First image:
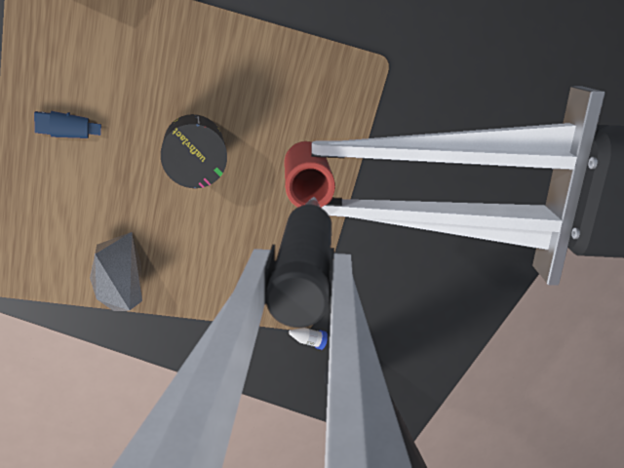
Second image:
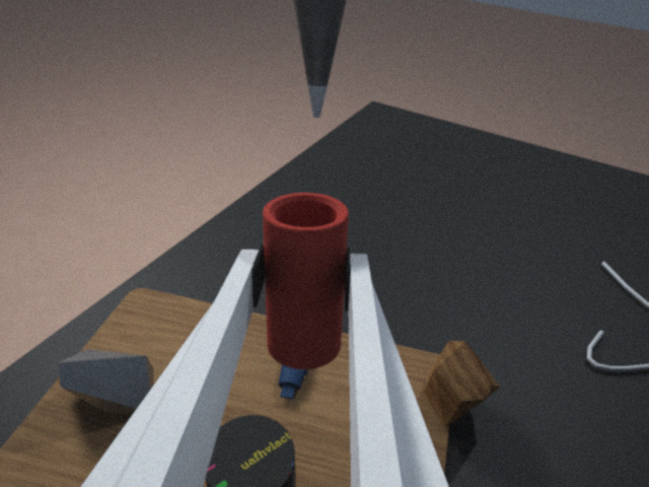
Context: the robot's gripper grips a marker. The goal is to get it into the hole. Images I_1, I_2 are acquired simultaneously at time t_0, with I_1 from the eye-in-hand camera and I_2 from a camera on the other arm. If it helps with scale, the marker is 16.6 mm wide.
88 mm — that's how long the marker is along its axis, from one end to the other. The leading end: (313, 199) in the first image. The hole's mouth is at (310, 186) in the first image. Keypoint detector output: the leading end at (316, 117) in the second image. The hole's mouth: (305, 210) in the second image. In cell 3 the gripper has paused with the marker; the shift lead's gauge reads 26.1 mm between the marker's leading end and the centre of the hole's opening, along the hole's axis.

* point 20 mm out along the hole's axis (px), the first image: (313, 200)
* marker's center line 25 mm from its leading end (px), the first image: (310, 219)
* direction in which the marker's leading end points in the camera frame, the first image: [0.06, -0.37, 0.93]
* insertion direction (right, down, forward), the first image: [-0.06, -0.38, 0.92]
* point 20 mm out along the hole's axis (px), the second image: (306, 140)
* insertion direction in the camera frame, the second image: [-0.03, 0.87, 0.50]
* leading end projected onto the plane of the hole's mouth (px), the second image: (314, 210)
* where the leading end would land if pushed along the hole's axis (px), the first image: (310, 181)

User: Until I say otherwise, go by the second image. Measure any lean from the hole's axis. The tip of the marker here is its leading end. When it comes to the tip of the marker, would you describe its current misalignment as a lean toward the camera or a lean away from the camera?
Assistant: Toward

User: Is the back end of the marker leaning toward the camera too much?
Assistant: No

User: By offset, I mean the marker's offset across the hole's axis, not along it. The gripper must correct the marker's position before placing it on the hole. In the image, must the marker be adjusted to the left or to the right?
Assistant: To the left

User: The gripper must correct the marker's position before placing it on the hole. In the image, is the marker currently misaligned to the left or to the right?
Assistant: To the right

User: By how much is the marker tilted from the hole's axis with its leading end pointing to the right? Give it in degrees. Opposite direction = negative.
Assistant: 0

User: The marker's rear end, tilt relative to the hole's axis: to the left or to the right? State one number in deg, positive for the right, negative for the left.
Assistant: 0
